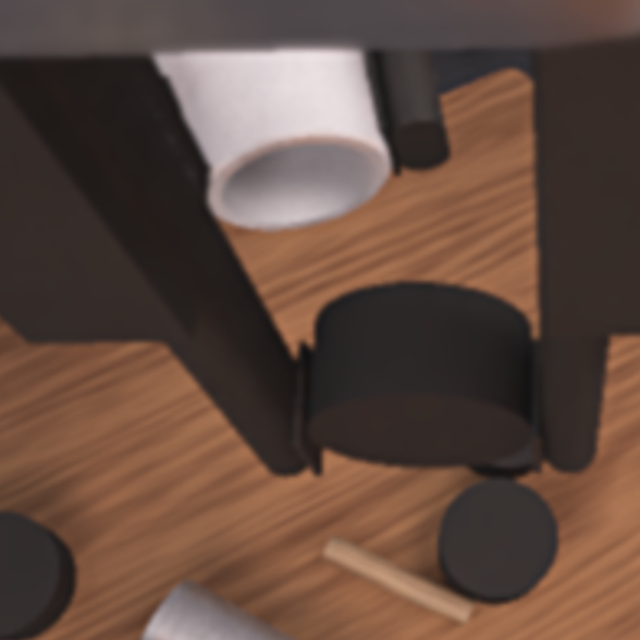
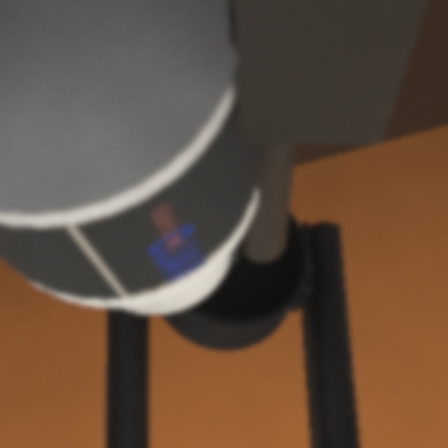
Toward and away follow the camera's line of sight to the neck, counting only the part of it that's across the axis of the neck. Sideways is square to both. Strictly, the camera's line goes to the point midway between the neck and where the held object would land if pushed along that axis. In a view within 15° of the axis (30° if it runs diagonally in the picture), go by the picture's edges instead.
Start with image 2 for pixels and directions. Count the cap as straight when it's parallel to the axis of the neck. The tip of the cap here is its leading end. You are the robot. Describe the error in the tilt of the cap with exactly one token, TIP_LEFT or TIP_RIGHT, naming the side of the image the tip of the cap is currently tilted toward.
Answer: TIP_RIGHT
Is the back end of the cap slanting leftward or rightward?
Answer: It slants leftward.
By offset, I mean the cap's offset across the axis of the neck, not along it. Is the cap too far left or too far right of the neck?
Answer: right
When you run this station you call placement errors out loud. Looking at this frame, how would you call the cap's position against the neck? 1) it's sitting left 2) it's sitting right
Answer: 2
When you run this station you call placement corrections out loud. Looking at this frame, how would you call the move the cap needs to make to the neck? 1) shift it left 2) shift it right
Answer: 1
